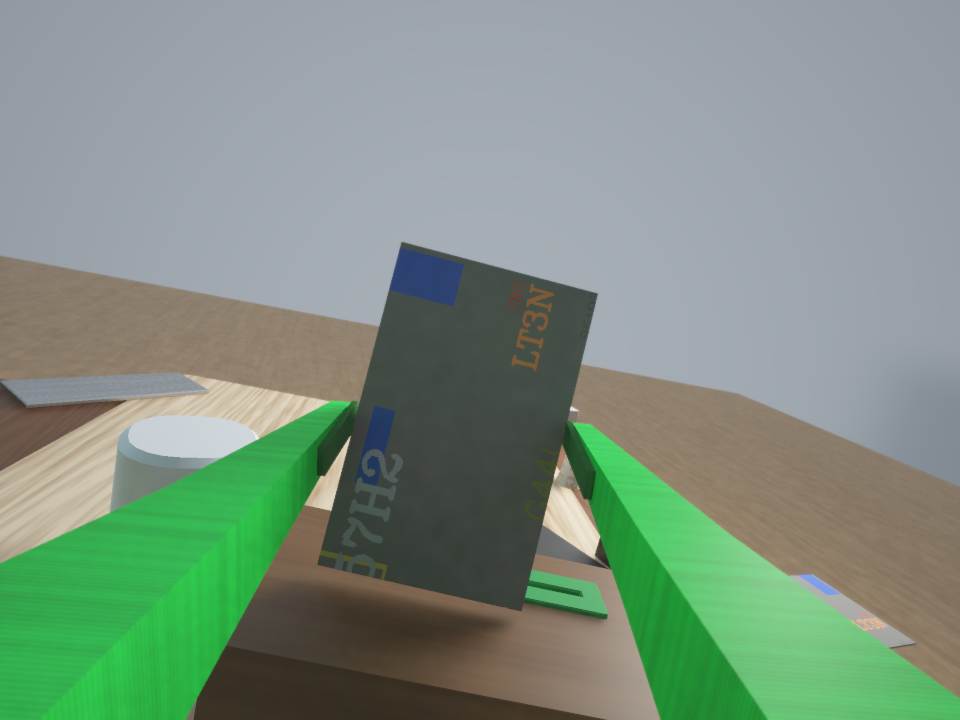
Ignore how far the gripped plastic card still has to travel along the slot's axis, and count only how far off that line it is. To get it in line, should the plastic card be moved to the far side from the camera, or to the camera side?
To the far side from the camera, 15.7 mm.
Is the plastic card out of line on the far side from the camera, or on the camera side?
On the camera side, 15.7 mm.
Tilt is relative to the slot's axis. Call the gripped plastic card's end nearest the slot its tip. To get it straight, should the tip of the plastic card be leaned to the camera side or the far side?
Lean it 13.5° to the far side.
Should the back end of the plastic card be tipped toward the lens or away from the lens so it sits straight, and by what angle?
Toward the lens, 13.5°
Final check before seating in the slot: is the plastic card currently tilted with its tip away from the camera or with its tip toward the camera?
It is tilted with its tip 13.5° toward the camera.
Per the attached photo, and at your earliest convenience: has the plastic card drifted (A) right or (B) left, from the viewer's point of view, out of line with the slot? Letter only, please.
B
